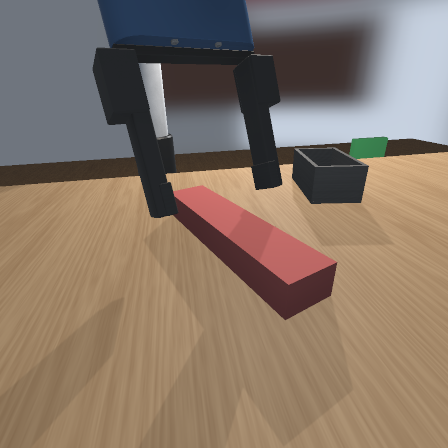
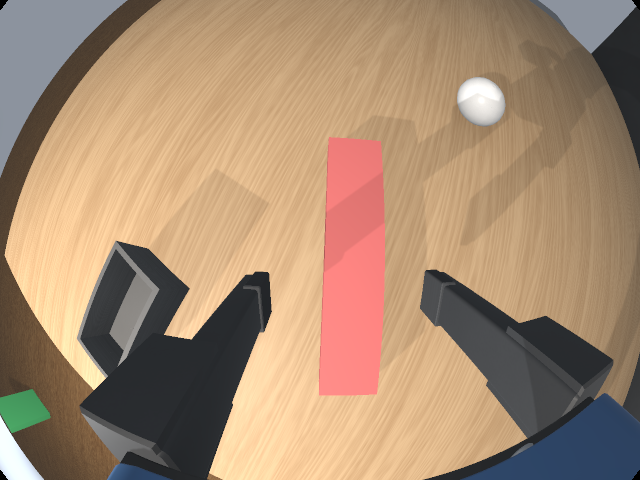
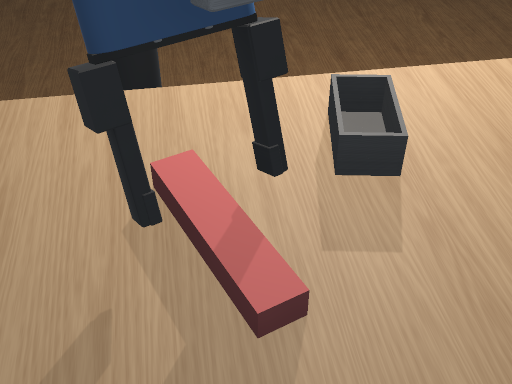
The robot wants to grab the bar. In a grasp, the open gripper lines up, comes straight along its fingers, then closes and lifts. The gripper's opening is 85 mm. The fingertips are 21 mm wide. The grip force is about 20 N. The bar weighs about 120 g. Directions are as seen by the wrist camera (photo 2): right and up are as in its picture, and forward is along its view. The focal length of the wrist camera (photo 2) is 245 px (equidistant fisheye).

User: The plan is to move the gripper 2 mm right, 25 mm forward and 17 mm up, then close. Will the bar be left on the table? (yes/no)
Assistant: no

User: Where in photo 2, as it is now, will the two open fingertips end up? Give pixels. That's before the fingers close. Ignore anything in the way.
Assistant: [280, 258] and [410, 258]
